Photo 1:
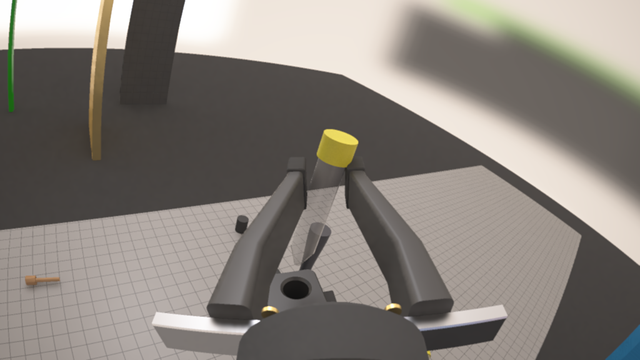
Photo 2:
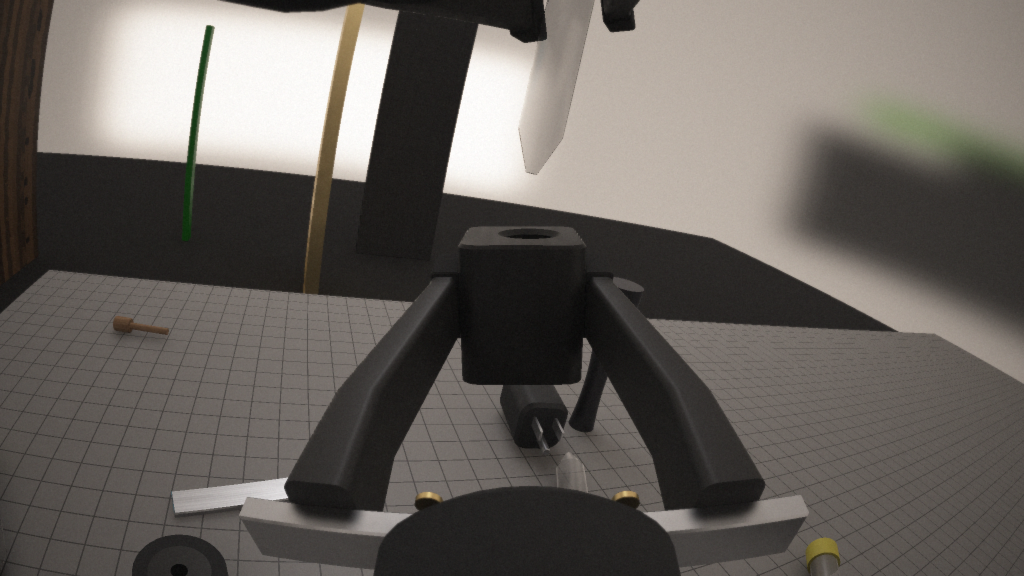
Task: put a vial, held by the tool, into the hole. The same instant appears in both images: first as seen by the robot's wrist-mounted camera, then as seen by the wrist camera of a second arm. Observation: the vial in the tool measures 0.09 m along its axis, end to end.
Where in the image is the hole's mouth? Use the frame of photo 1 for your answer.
[296, 287]
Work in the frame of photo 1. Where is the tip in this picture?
[297, 263]
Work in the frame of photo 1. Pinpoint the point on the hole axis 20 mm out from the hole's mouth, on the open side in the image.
[297, 267]
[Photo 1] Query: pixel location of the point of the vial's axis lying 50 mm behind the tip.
[319, 200]
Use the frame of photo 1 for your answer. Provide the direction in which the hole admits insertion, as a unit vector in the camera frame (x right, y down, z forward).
[-0.08, 0.88, 0.47]
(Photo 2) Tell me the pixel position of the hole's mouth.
[529, 233]
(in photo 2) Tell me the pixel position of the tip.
[531, 173]
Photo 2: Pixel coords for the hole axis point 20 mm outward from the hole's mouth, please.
[529, 175]
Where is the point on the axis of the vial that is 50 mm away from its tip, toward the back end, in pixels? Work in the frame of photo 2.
[563, 34]
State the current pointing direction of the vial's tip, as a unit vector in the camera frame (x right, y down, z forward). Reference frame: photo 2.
[-0.22, 0.94, 0.27]
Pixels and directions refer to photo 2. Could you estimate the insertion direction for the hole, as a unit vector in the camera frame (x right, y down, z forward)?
[0.00, 0.97, 0.26]
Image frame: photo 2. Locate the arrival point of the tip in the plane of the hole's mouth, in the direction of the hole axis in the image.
[531, 232]
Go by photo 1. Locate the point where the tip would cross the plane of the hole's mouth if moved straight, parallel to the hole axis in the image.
[296, 285]
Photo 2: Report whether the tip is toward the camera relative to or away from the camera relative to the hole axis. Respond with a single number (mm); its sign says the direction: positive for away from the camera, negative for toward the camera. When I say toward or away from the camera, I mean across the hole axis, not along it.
2.4
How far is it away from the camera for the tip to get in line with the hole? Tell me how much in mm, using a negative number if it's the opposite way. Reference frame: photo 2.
-2.4
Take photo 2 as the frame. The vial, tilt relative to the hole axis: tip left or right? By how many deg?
Left, 12°
